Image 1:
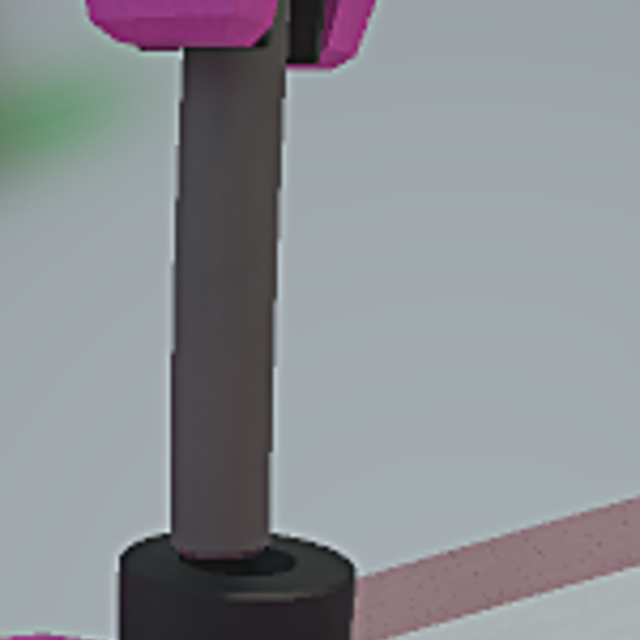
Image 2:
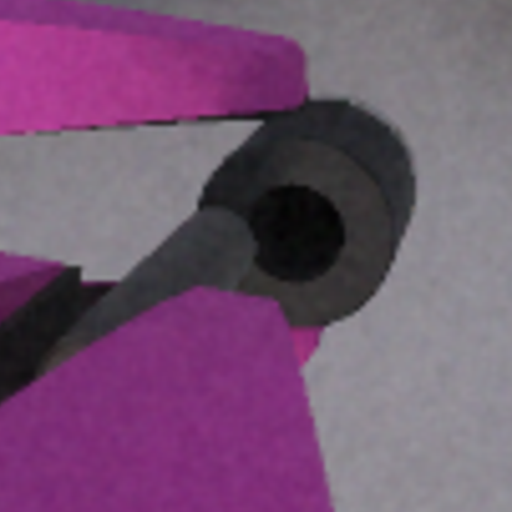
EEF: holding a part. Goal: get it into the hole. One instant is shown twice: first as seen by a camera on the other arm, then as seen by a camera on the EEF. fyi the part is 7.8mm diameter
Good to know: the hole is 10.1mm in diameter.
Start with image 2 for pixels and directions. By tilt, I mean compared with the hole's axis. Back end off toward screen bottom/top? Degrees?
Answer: Toward screen top, 4°
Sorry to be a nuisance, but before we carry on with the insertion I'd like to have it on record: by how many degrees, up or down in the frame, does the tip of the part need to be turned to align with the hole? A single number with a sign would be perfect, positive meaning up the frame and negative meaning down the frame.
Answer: +4°
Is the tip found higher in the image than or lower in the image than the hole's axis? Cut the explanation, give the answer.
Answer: Lower
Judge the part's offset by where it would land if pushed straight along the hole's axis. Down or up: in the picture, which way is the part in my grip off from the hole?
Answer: down
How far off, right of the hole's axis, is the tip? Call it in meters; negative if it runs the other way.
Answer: -0.007
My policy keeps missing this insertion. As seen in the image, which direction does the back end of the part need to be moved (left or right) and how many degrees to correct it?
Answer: Left, 3 degrees
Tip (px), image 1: (220, 550)
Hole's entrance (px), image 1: (238, 558)
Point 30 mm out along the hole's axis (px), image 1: (268, 198)
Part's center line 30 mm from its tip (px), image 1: (229, 163)
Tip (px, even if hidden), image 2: (216, 245)
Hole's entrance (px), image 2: (293, 234)
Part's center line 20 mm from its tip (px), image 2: (175, 292)
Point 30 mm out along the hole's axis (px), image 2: (228, 331)
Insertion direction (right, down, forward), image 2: [0.11, -0.34, 0.93]
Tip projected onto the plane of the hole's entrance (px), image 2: (222, 238)
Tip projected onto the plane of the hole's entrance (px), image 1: (218, 582)
